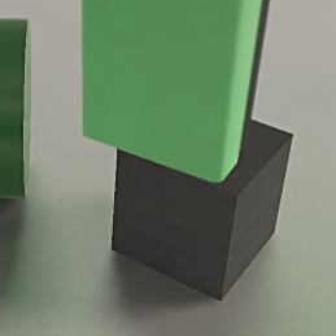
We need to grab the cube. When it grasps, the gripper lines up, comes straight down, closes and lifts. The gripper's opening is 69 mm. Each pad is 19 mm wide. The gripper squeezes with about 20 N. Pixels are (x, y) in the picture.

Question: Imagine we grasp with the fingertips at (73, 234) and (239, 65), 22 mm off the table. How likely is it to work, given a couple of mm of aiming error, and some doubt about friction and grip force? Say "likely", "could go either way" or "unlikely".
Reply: could go either way
